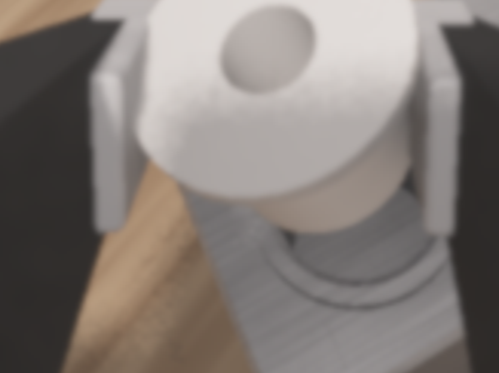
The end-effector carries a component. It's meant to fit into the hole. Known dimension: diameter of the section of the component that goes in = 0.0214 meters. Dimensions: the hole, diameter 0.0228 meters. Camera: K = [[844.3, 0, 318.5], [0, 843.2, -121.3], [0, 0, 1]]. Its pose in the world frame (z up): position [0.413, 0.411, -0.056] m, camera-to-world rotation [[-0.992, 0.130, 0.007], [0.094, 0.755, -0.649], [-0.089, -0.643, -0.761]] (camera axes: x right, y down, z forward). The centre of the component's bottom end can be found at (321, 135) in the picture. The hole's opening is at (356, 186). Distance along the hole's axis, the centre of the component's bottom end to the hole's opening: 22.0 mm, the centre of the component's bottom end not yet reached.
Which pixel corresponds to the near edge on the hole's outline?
(373, 275)
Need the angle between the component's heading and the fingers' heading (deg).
55 deg
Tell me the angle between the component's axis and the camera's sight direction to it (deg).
30 deg
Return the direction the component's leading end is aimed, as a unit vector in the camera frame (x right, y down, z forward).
[0.27, 0.65, 0.71]
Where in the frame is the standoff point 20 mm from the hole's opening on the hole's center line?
(346, 123)
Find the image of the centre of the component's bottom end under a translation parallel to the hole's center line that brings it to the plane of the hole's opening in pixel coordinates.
(336, 203)
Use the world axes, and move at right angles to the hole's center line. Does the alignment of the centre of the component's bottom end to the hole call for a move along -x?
Yes
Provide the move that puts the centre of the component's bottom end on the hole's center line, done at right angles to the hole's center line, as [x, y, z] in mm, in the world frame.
[-2.9, -1.9, 0.0]
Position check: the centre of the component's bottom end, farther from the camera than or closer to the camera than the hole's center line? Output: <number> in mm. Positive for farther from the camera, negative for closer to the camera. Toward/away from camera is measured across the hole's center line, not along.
-2
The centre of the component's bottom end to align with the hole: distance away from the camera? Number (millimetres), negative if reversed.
+2
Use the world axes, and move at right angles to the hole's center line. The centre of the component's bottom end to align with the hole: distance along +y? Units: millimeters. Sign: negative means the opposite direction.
-2
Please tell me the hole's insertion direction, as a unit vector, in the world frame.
[0.00, 0.00, -1.00]
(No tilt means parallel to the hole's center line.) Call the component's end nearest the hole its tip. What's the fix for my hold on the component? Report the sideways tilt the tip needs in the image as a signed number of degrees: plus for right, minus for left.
-10°
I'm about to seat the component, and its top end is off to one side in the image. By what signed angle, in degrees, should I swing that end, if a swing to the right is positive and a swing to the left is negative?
10°
